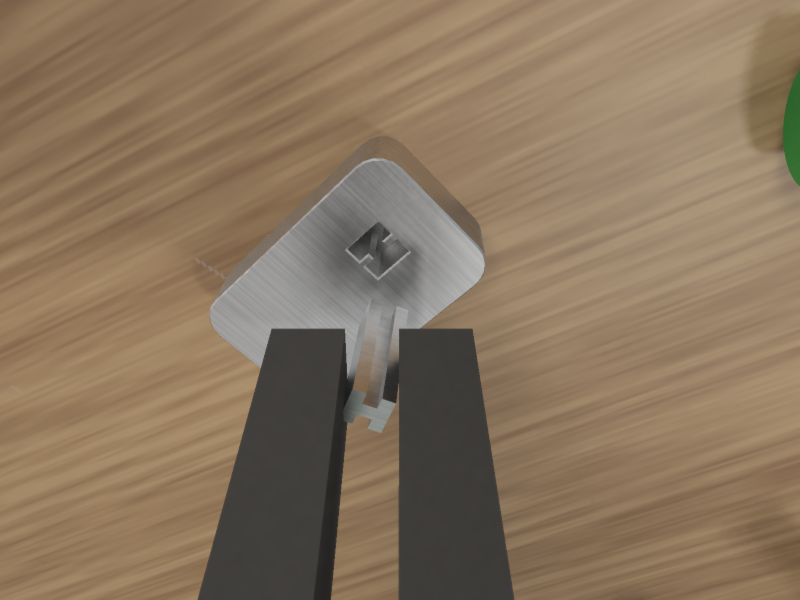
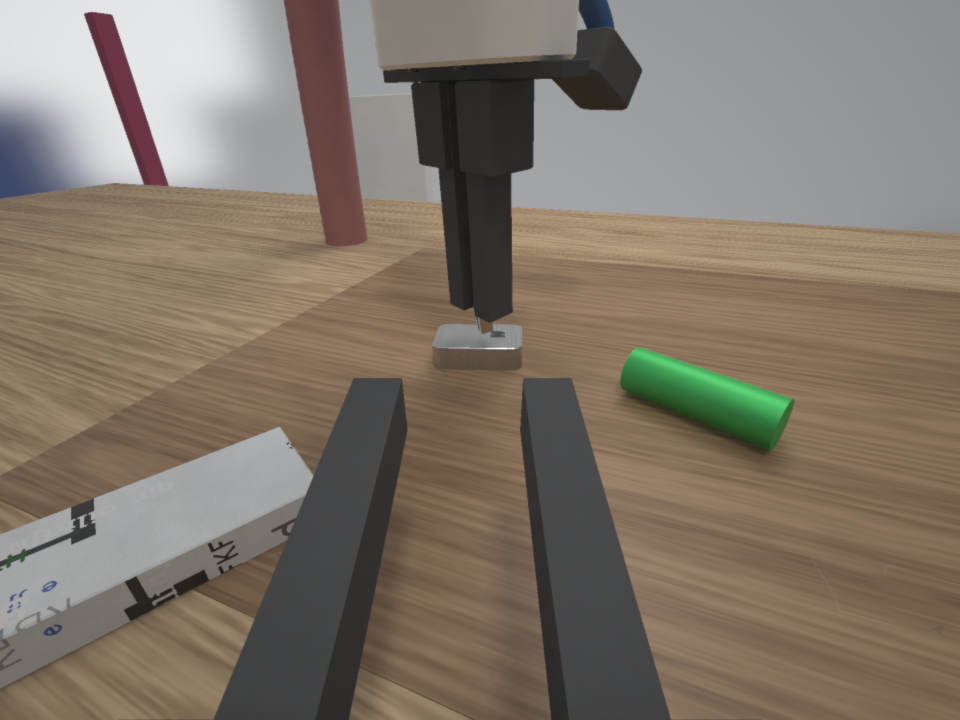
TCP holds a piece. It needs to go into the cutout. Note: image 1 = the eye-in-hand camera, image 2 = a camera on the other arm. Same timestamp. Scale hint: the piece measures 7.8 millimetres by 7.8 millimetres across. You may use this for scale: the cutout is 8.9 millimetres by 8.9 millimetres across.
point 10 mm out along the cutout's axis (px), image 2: (497, 319)
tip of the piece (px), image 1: (383, 318)
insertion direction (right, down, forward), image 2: [0.03, 0.88, 0.48]
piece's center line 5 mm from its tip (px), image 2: (484, 322)
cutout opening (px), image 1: (377, 250)
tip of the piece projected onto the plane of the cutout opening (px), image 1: (385, 300)
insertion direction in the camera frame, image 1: [0.04, -0.48, 0.87]

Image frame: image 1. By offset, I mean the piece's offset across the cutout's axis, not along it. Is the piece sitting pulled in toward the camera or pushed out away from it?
Pushed out away from the camera, 11.3 mm.
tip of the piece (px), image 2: (485, 330)
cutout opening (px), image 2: (497, 334)

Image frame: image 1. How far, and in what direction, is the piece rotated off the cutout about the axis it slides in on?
25 degrees counterclockwise

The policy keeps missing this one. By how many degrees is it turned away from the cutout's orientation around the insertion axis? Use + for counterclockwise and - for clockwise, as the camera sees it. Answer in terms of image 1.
25°

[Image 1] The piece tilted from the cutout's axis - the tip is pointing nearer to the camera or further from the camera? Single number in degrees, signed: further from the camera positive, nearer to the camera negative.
-7

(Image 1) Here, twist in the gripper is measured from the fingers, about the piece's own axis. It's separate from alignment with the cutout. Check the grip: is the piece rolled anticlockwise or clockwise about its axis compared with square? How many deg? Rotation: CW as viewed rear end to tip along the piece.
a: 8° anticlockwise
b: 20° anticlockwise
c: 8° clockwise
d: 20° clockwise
d
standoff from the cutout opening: 7.1 mm
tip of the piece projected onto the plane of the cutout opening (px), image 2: (485, 340)
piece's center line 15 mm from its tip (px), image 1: (374, 366)

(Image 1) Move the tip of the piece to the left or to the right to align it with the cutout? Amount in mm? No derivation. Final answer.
left, 2.8 mm

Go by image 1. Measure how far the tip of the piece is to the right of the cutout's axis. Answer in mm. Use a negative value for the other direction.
2.8
